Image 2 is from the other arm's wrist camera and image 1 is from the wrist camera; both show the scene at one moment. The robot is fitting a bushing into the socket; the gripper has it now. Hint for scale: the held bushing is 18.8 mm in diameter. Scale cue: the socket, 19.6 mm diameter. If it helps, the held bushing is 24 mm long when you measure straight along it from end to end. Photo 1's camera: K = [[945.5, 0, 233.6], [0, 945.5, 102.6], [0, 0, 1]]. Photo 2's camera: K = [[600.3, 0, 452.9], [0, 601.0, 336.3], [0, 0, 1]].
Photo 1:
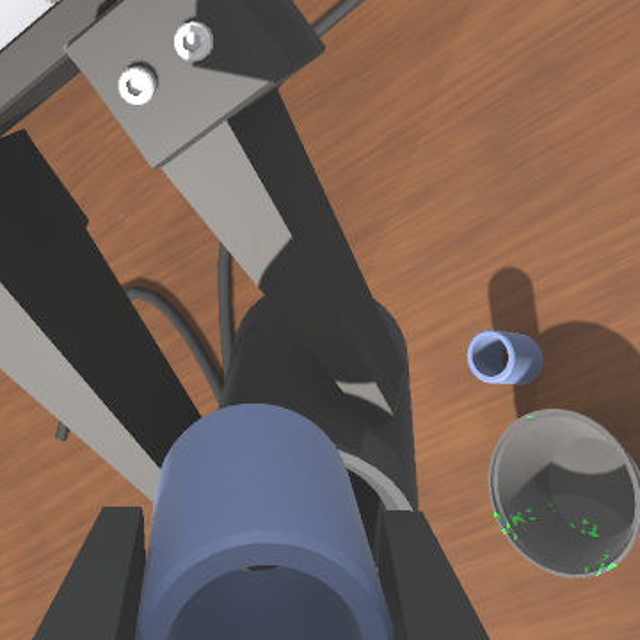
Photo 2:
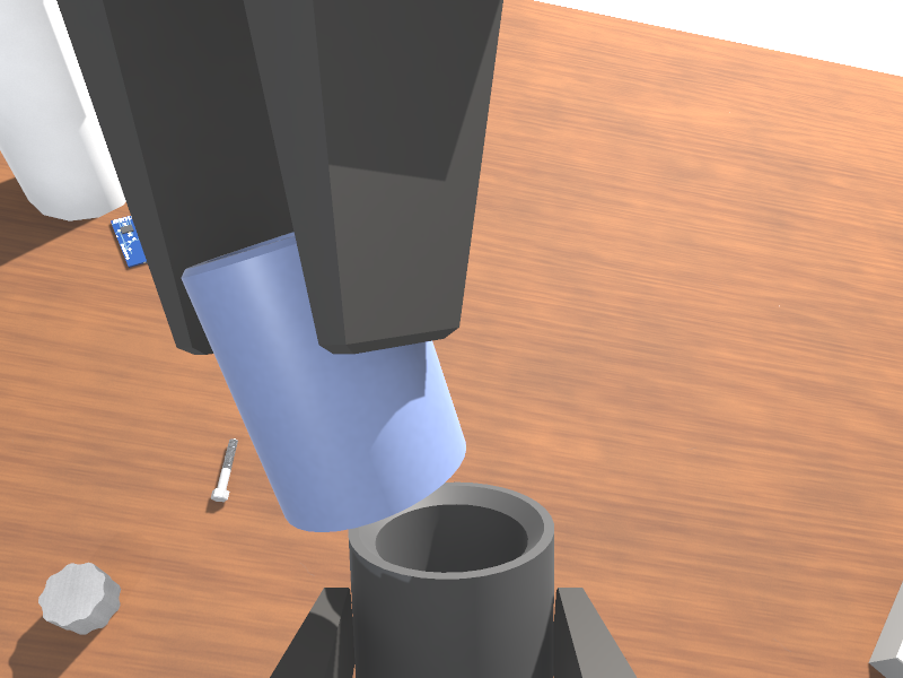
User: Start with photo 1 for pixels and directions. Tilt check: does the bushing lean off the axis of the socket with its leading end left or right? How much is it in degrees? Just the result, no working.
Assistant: 7.0° left
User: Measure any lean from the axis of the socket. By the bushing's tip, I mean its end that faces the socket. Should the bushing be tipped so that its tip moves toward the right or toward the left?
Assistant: Its tip should move toward the right.
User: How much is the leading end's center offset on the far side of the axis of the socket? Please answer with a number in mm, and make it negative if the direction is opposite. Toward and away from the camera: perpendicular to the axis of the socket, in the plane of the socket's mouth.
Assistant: -16
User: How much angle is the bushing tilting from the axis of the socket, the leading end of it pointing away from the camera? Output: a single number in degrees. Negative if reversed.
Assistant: +15.7
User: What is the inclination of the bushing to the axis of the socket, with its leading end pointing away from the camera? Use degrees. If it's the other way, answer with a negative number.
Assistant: +15.7
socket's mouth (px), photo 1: (304, 539)
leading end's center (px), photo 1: (253, 498)
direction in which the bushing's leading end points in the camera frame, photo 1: [-0.01, -0.06, 1.00]
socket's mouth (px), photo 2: (451, 522)
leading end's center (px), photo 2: (375, 472)
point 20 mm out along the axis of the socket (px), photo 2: (447, 370)
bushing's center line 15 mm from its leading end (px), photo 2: (322, 332)
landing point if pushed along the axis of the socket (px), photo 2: (381, 594)
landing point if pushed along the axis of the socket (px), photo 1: (267, 412)
